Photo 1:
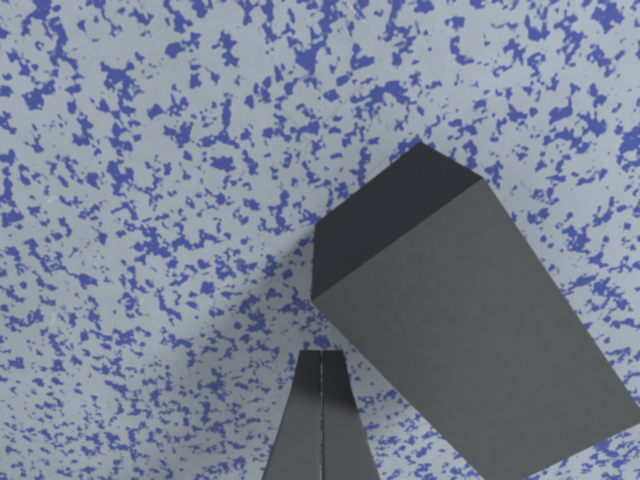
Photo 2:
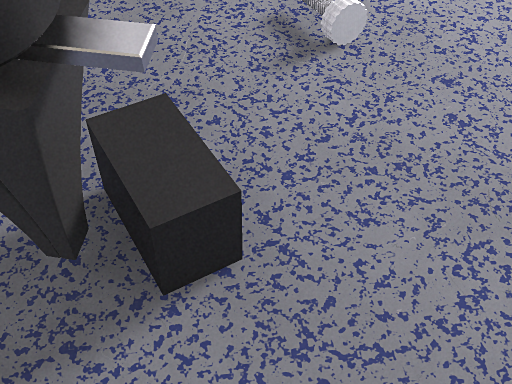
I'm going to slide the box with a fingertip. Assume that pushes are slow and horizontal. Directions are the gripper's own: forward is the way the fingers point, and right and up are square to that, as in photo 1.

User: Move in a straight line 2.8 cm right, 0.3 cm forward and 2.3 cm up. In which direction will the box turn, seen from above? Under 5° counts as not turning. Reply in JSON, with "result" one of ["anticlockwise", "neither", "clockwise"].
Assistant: {"result": "neither"}

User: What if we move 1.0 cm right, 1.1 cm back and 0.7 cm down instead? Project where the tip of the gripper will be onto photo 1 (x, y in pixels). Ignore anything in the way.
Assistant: (355, 411)

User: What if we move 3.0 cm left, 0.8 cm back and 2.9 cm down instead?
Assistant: (231, 443)

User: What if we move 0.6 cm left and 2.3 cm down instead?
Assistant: (305, 411)
